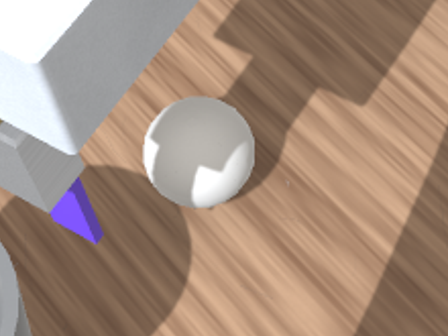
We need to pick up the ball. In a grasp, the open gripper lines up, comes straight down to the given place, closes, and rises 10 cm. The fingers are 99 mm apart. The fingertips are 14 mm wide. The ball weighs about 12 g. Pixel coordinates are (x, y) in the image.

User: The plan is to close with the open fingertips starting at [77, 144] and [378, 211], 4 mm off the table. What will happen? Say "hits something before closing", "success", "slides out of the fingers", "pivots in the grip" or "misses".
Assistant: success
